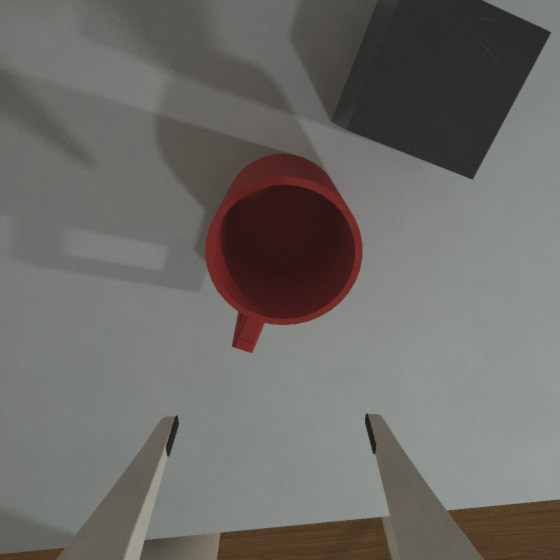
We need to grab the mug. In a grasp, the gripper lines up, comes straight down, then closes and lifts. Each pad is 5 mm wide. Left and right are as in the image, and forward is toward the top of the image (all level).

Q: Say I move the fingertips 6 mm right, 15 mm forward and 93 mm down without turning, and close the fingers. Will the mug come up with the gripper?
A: Yes.

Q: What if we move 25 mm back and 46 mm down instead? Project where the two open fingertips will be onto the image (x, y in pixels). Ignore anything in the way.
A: (202, 396) and (344, 395)

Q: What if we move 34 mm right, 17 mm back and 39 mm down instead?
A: (267, 393) and (417, 391)

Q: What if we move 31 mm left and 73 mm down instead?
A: (150, 328) and (284, 326)

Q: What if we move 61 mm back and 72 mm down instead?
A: (213, 418) and (335, 416)
